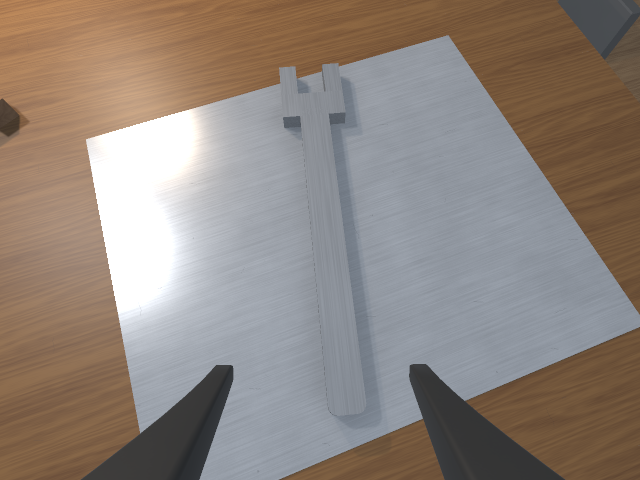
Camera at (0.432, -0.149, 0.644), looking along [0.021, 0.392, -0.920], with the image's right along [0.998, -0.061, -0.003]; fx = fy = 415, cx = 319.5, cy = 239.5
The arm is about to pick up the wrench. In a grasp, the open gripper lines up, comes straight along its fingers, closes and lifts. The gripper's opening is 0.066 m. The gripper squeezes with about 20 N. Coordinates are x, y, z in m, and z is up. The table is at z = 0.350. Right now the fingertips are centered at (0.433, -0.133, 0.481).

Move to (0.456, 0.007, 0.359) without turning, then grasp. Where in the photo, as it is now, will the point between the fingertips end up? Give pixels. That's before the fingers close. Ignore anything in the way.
(339, 199)

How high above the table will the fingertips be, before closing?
0.009 m

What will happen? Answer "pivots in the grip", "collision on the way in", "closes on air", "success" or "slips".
success
